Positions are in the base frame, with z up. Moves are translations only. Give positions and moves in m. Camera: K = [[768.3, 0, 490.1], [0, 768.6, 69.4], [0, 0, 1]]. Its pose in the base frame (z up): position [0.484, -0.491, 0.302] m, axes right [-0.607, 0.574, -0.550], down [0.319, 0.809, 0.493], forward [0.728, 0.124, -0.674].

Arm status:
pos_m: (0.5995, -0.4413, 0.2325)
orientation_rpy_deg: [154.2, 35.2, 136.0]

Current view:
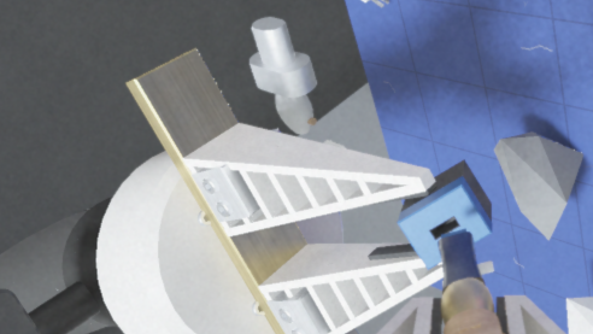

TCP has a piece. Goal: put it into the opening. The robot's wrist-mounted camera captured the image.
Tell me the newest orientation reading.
[154.2, 35.2, 136.0]
